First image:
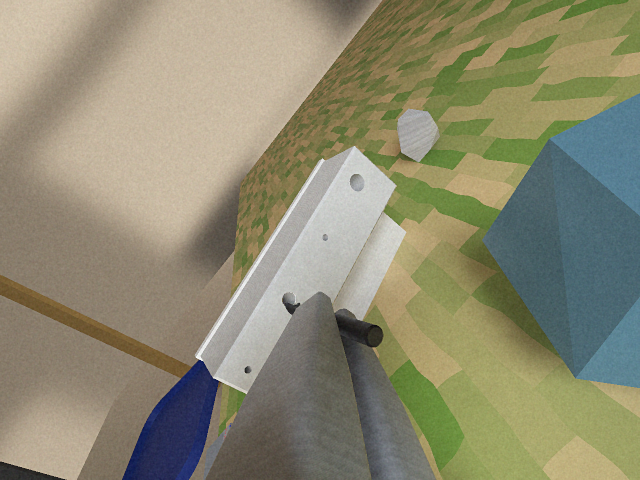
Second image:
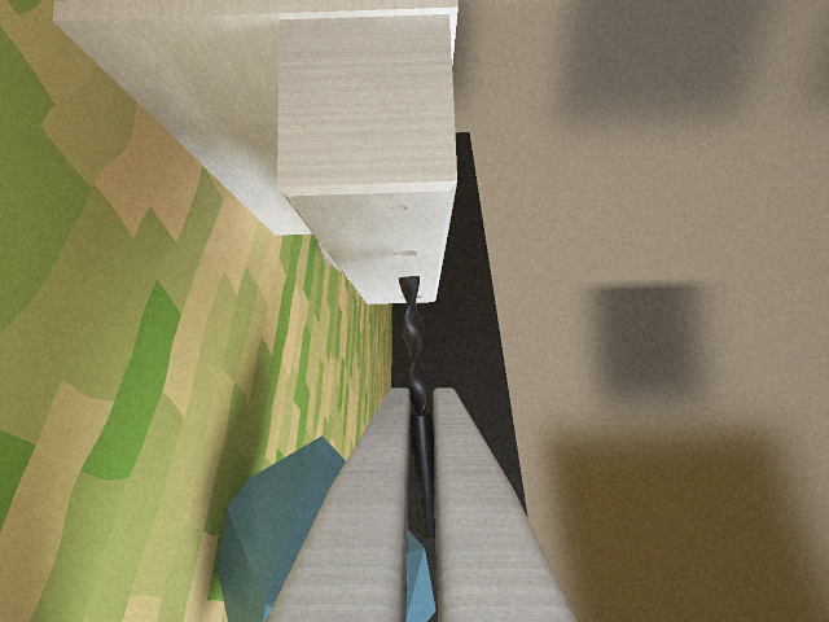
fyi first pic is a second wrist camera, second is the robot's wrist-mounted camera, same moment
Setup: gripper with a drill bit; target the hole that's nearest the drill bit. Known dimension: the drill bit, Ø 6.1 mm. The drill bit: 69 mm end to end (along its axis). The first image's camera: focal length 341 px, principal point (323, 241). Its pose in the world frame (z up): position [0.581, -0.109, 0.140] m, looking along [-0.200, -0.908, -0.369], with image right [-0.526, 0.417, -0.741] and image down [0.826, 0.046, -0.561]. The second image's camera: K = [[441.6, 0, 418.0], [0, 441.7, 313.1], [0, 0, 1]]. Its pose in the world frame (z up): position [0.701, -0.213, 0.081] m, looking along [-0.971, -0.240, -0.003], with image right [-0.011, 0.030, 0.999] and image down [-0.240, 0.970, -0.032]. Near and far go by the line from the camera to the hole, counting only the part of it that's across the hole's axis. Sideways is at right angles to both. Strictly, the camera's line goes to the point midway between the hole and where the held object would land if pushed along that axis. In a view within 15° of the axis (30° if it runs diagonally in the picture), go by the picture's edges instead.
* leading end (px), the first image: (290, 307)
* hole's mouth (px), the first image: (289, 299)
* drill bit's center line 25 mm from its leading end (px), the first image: (311, 314)
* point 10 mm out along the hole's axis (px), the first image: (297, 301)
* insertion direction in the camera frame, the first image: [-0.47, 0.04, 0.88]
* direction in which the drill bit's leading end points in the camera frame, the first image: [-0.42, 0.06, 0.91]
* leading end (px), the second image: (409, 277)
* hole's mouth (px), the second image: (405, 254)
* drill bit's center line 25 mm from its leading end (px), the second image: (416, 366)
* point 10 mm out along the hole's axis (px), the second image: (406, 287)
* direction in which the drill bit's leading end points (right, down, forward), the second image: [-0.09, -0.98, 0.15]
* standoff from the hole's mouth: 7.9 mm
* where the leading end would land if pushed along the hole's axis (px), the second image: (408, 250)
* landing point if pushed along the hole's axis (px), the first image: (283, 304)
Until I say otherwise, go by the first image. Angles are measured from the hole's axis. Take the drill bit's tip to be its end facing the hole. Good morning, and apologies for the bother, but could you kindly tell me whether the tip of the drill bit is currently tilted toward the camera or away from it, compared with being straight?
Away
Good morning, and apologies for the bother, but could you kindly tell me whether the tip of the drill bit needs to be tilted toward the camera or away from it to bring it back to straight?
Toward
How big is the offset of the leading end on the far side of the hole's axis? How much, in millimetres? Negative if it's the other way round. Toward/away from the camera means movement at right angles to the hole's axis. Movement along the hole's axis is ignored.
-1.8
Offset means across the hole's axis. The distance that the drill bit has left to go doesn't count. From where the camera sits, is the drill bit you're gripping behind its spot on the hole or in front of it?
In front
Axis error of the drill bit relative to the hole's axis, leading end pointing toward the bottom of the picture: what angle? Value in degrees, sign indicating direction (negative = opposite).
0.0
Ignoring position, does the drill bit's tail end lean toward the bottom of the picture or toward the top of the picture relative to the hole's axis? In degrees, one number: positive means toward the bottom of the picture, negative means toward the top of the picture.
0.0
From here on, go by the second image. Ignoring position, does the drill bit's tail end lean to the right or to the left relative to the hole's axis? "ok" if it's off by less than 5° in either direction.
ok
